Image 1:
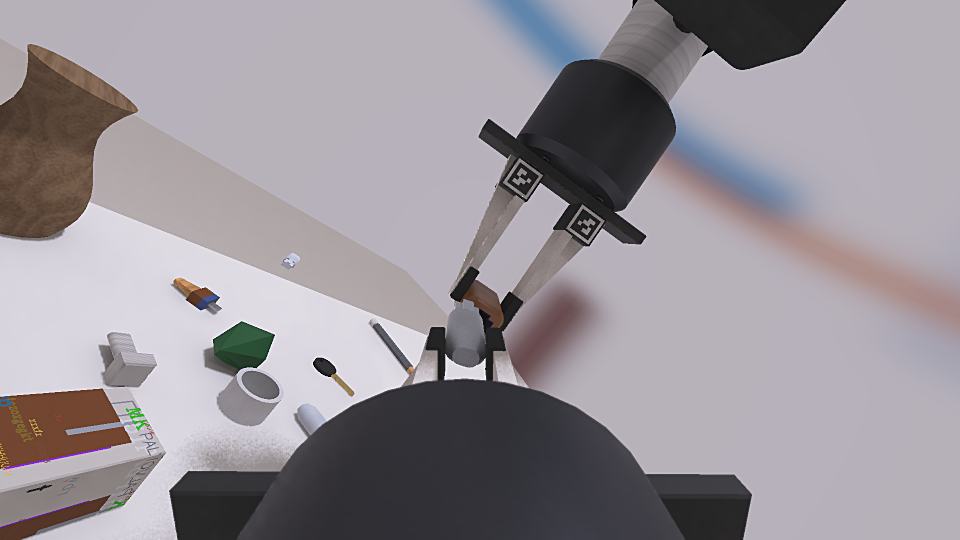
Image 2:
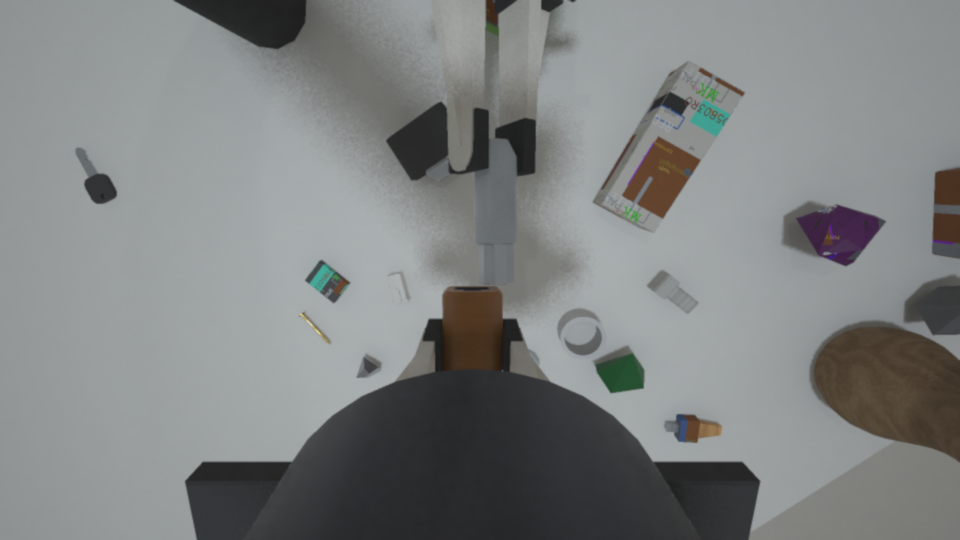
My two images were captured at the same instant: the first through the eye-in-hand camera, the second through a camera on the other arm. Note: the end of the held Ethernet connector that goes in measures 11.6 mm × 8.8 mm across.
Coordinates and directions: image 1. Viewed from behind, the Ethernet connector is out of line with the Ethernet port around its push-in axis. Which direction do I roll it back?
Clockwise
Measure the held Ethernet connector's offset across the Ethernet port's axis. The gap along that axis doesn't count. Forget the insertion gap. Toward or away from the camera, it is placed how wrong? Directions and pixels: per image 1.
Too much toward the camera
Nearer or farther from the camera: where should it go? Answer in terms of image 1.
farther
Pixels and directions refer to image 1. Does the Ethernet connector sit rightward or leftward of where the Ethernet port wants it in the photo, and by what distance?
Leftward, 6 mm
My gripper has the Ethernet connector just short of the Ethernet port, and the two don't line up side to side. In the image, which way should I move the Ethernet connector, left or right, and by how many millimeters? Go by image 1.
Right, 6 mm
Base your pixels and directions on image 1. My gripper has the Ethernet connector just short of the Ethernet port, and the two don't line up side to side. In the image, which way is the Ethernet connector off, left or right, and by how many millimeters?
Left, 6 mm
